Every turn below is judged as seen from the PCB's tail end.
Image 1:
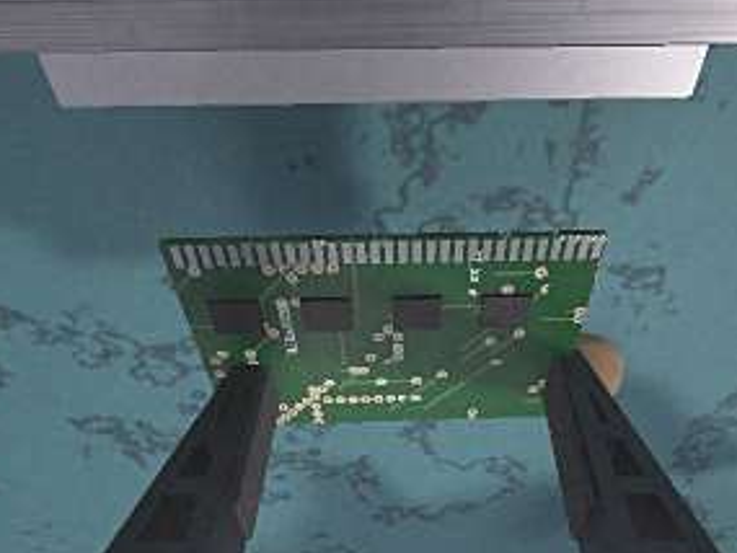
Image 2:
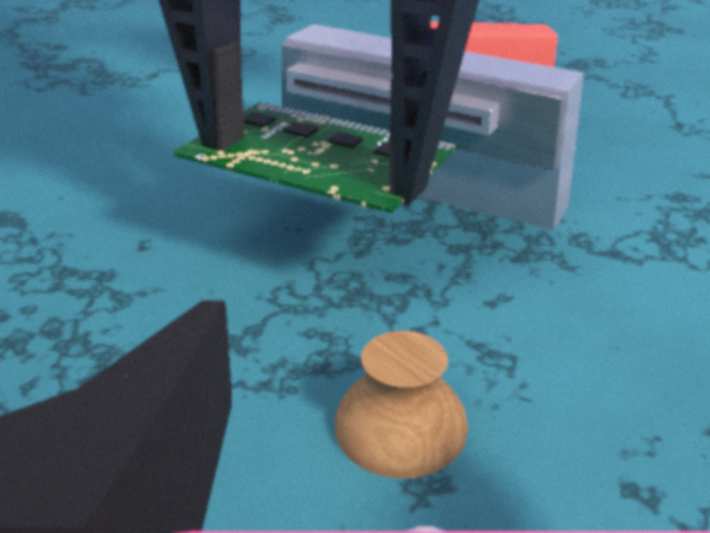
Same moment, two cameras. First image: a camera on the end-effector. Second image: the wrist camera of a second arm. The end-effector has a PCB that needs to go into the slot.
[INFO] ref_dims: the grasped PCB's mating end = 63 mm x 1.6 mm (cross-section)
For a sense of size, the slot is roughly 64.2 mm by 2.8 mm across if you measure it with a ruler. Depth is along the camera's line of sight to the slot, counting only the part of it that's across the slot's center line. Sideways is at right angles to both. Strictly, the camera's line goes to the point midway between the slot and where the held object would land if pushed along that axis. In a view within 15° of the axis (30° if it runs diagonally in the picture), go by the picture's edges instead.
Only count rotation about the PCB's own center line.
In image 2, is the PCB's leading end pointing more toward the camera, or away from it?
away
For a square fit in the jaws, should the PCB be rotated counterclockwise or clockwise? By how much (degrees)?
2.0° counterclockwise
